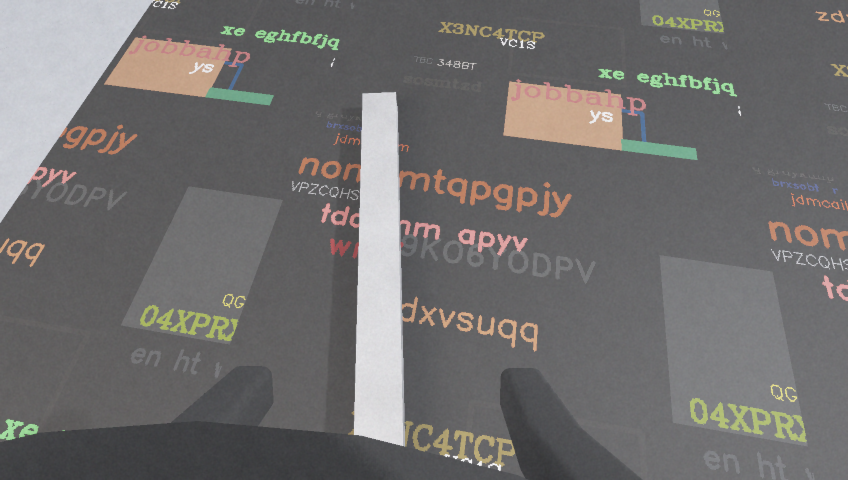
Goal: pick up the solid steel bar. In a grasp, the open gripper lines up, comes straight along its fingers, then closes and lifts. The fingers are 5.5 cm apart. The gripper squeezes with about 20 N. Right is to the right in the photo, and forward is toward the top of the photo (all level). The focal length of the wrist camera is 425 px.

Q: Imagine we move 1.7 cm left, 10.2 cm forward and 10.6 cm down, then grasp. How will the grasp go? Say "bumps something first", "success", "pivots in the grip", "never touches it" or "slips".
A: success
